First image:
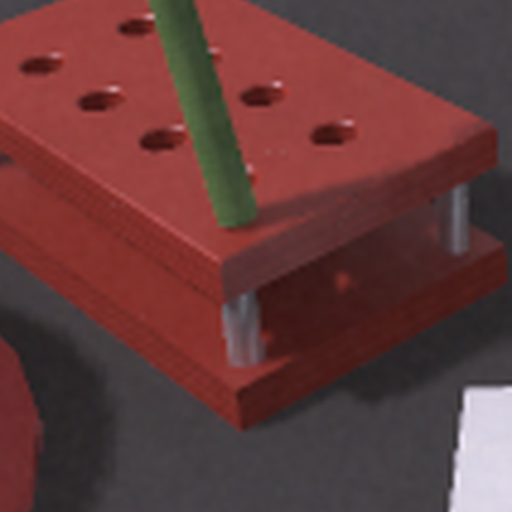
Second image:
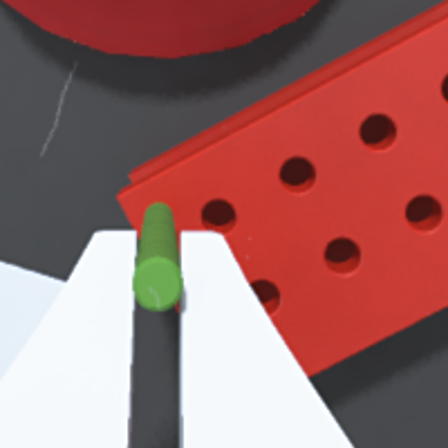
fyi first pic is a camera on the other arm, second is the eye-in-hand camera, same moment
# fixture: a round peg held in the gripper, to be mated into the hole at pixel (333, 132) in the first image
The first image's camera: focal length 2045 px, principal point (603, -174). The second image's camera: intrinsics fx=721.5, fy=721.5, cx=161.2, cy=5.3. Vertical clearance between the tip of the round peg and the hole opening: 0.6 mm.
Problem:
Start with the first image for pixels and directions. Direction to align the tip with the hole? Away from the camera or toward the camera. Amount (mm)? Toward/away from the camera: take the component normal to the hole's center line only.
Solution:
22 mm away
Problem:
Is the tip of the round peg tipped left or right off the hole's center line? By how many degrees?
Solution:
9° right
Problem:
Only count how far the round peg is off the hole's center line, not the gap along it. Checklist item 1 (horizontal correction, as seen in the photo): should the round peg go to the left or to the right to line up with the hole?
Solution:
Right
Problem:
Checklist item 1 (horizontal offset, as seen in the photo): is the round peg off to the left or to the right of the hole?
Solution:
Left
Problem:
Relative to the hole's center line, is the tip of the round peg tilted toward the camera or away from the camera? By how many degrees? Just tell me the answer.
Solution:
4° toward
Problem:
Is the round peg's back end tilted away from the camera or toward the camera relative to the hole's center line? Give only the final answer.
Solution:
Away
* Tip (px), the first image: (239, 219)
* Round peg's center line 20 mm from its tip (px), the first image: (200, 92)
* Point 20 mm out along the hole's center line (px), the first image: (320, 13)
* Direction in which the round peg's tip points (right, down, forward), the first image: [0.21, 0.93, 0.31]
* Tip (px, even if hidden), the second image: (158, 217)
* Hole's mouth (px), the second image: (262, 298)
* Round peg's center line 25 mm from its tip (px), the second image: (158, 234)
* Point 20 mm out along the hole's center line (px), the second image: (269, 342)
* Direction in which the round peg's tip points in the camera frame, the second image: [0.00, 0.17, 0.98]
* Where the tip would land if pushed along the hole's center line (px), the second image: (159, 216)
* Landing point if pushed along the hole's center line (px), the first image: (239, 222)
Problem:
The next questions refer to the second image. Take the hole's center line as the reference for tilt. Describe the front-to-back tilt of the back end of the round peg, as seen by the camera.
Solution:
Leaning toward the camera
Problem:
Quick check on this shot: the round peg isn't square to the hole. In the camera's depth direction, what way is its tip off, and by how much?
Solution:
Away from the camera, 9°
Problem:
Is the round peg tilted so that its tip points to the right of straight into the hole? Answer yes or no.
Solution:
no
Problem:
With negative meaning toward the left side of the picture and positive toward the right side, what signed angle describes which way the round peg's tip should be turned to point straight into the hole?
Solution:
+4°
